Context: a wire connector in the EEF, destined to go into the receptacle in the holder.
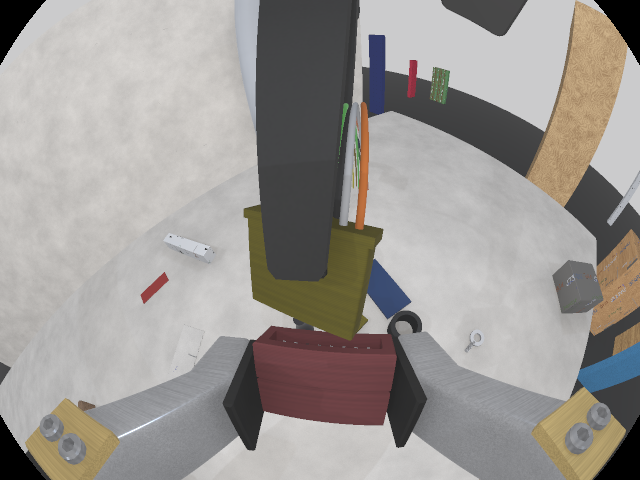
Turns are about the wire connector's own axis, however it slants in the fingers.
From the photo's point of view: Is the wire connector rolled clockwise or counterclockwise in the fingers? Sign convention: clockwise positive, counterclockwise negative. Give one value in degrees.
17

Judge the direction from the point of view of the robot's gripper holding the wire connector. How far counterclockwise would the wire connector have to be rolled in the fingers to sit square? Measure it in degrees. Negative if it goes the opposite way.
17
